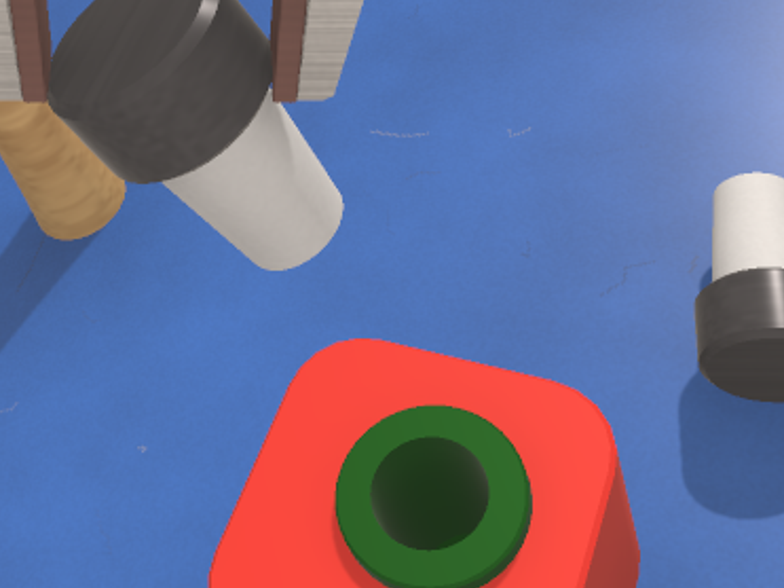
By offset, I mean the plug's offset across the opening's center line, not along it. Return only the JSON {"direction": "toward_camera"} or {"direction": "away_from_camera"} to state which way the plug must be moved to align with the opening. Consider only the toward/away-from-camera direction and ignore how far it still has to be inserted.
{"direction": "toward_camera"}
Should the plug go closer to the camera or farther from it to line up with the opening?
Closer
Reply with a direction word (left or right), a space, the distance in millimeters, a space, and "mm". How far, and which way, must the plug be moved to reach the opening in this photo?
right 0.6 mm
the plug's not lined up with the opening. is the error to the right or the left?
to the left
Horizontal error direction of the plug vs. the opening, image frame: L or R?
L
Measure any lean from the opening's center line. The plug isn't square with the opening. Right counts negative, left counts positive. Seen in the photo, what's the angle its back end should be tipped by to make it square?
-12°
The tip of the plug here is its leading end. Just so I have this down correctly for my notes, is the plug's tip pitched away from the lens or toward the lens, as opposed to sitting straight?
Toward
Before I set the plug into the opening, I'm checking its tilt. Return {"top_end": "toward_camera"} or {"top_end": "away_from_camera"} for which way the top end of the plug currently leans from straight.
{"top_end": "away_from_camera"}
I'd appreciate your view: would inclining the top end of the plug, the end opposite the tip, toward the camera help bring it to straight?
Yes
